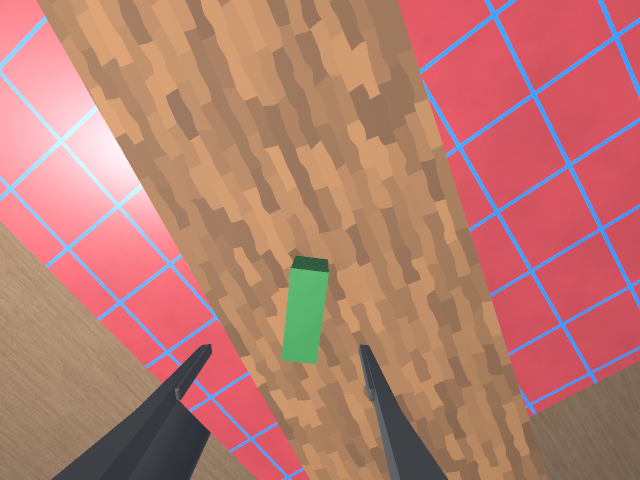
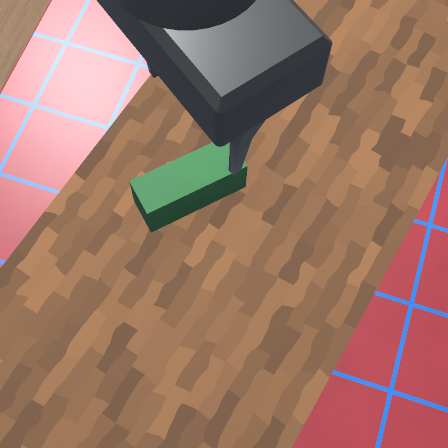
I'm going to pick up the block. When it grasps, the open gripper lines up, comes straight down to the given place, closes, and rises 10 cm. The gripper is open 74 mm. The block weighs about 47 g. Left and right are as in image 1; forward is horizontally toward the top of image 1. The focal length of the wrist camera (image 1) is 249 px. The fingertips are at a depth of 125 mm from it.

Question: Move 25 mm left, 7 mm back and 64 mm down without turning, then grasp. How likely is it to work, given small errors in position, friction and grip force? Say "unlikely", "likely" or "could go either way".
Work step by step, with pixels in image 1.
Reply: Open fingertips: (217, 302) and (314, 302)
Their height above the table: 11 mm
Way in: a finger hits the block at (315, 311).
Answer: unlikely

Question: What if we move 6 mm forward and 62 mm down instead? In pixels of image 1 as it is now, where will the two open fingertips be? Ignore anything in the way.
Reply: (247, 287) and (347, 287)

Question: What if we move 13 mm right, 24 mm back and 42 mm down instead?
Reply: (260, 340) and (368, 340)

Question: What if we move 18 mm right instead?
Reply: (247, 348) and (395, 348)

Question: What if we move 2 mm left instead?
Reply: (207, 348) and (354, 348)

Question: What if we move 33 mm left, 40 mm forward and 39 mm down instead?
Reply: (181, 252) and (299, 251)

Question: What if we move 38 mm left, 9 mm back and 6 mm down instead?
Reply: (148, 356) and (285, 356)
